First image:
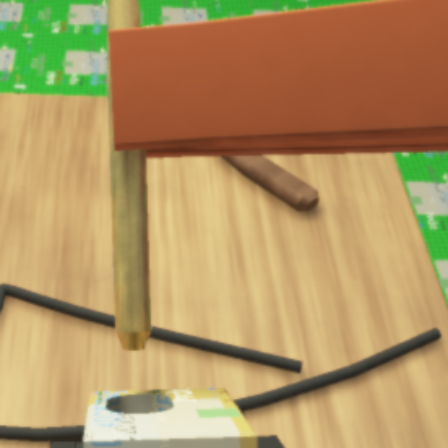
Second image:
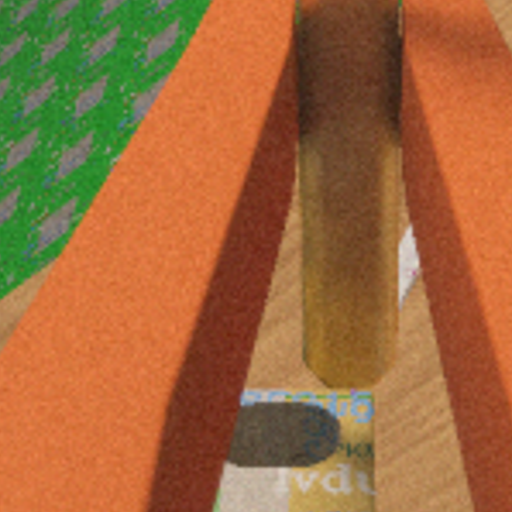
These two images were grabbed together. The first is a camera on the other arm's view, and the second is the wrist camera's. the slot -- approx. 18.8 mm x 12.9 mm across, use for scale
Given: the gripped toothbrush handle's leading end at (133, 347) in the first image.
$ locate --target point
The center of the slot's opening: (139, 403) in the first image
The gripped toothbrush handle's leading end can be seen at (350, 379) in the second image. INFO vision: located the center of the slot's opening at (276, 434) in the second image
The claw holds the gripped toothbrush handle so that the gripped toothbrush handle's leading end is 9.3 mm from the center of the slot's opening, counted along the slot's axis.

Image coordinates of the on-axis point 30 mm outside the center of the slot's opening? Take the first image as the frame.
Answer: (134, 246)
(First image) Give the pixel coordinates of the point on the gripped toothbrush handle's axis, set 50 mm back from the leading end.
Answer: (125, 94)
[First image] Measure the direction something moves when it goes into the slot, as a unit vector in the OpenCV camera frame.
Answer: [0.04, 0.99, 0.12]
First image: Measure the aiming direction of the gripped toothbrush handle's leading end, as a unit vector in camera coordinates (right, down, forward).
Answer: [0.04, 0.99, 0.12]
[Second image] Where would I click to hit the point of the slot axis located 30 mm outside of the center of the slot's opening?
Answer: (270, 259)
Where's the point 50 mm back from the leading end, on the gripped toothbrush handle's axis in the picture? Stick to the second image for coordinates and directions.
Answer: (349, 63)
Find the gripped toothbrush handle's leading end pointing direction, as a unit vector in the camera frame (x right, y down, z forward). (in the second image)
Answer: [0.00, 0.91, 0.40]
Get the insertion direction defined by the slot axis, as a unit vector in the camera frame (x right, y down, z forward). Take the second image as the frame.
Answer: [0.00, 0.92, 0.40]
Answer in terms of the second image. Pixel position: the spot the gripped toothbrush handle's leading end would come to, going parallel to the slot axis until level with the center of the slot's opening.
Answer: (350, 431)
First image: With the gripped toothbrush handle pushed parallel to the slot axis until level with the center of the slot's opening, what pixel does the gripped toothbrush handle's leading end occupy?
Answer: (135, 393)
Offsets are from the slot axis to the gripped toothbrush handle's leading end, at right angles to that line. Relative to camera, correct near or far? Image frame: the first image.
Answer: Near
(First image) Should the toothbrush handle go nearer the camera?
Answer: Yes
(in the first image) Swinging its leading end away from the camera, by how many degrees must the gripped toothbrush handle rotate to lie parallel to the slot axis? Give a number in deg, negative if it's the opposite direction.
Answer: 0
